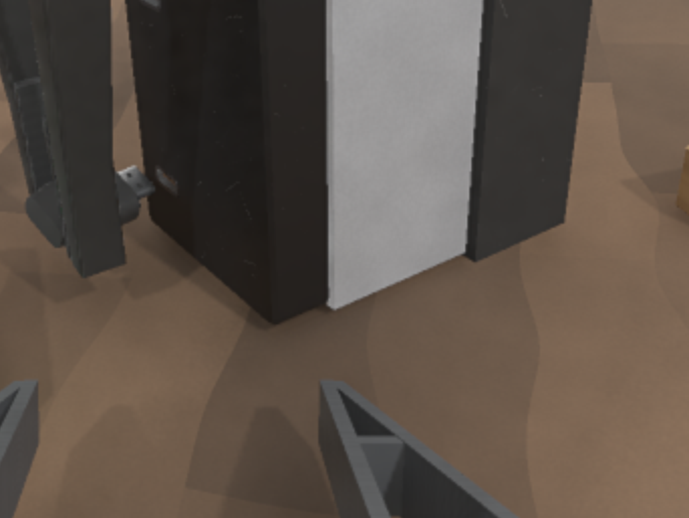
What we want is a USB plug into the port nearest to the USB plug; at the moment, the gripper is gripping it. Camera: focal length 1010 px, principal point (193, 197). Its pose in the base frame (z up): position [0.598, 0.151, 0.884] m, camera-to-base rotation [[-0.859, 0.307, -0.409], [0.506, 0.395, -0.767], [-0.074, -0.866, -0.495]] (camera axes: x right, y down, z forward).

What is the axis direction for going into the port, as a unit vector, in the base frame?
[-1.00, 0.00, 0.00]
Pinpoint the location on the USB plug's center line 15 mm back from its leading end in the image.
(90, 202)
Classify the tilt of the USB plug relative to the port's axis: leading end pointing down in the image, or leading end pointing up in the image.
up
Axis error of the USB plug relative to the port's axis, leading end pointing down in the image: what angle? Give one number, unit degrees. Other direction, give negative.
-3
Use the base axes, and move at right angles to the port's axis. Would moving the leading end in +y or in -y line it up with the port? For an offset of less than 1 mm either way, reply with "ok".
+y
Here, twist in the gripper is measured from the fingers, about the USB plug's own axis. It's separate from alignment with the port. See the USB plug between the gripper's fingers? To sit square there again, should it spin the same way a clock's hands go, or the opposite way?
It should spin the opposite way to a clock's hands, by 23°.
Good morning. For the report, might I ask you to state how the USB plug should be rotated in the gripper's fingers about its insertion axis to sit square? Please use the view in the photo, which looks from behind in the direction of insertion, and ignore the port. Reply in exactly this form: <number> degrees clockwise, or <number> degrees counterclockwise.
23 degrees counterclockwise
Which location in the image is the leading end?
(144, 179)
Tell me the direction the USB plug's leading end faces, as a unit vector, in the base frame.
[-0.98, -0.21, -0.06]
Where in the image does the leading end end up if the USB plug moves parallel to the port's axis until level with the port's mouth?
(158, 174)
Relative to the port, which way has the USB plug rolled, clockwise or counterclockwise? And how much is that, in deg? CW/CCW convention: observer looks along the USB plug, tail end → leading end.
24 degrees clockwise
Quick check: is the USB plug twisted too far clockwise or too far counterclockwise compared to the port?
clockwise
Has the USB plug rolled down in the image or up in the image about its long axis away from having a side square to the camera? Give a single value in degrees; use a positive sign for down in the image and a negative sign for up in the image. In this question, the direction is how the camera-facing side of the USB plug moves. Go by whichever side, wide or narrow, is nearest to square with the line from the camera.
-33
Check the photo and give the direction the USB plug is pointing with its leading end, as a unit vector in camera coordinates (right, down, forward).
[0.74, -0.33, 0.59]
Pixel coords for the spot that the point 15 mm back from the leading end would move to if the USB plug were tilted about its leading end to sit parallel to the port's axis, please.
(83, 200)
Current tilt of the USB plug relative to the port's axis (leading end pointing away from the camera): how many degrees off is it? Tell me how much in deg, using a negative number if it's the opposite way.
12
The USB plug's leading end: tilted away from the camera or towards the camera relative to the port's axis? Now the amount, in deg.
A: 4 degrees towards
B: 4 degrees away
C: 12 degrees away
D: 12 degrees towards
C
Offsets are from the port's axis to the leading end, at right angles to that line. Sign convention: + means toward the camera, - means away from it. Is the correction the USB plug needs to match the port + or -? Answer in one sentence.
The correction is +.
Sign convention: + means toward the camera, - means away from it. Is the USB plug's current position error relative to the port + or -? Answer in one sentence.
The error is -.
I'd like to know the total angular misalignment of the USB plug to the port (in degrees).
12
